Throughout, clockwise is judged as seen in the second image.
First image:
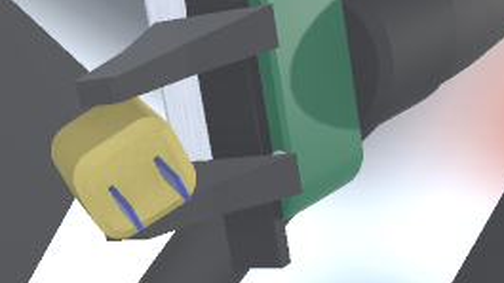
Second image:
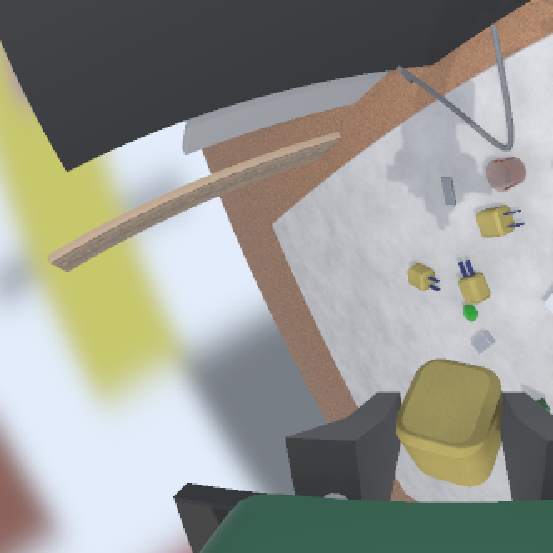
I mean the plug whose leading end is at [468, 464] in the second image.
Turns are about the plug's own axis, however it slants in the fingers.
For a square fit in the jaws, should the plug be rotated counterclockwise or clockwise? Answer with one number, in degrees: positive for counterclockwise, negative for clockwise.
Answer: 19

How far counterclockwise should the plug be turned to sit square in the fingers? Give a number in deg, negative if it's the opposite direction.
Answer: 19
